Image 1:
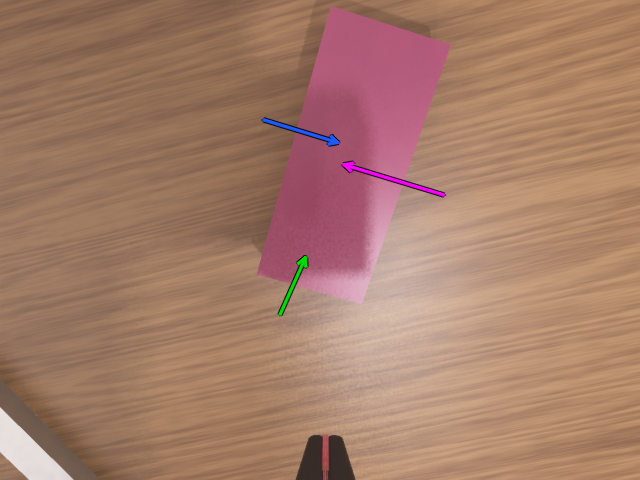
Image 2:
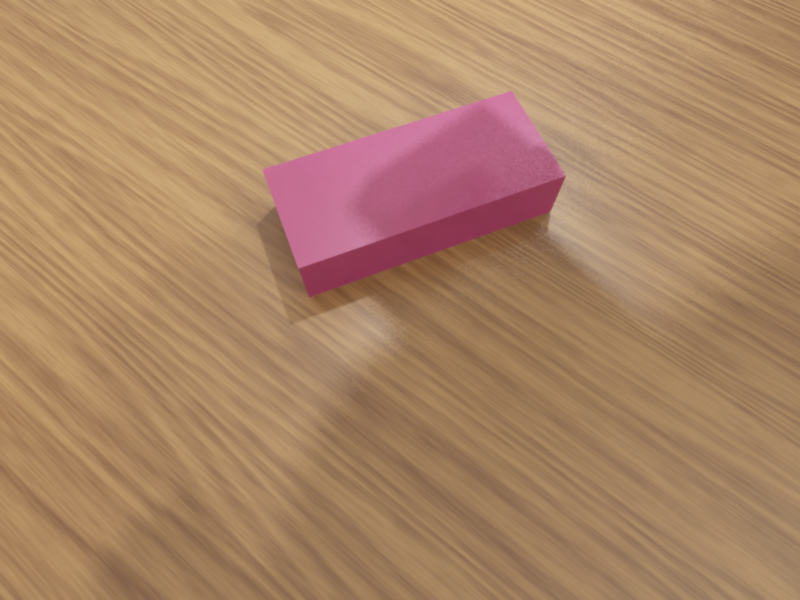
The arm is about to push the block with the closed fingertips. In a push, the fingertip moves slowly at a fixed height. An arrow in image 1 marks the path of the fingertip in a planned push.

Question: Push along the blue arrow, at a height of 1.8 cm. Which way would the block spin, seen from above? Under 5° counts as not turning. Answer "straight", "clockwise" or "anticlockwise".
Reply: clockwise
